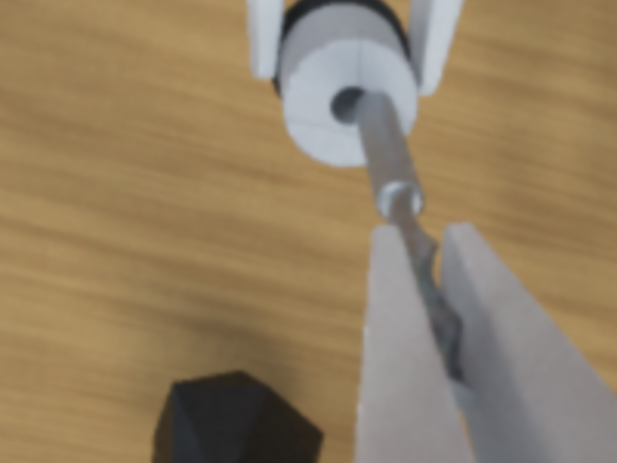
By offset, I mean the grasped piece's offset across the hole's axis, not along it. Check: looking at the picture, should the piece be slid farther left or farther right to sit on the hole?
Farther left

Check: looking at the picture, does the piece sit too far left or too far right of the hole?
Too far right

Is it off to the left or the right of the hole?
right
